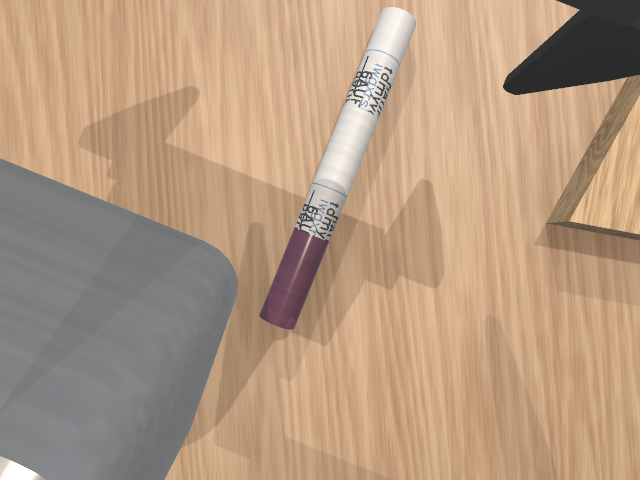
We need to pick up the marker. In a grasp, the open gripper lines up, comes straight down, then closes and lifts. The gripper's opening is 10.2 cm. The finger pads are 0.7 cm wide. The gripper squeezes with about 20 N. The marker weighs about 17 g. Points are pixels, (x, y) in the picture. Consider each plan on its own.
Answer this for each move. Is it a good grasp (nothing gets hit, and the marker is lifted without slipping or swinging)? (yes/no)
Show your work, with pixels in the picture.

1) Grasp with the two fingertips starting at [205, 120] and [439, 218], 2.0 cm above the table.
Way in: clear.
Between the pads: nothing. They close 0.4 cm short of it.
Answer: no

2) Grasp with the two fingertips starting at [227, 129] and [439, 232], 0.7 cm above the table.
Way in: clear.
The fingers overlap it by 0.9 cm from their tips.
Width at the pads: 1.5 cm
Once gripped, the pads press on it head-on.
Weight: about 17 g
Center of mass: [337, 170], 0.5 cm horizontally from the middle of where it's gripped
The pads can hold that.
Answer: yes

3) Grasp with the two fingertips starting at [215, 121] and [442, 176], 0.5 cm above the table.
Way in: clear.
The fingers overlap it by 1.1 cm from their tips.
Width at the pads: 1.5 cm
Once gripped, the pads press on it head-on.
Weight: about 17 g
Center of mass: [337, 170], 0.9 cm horizontally from the middle of where it's gripped
The pads can hold that.
Answer: yes
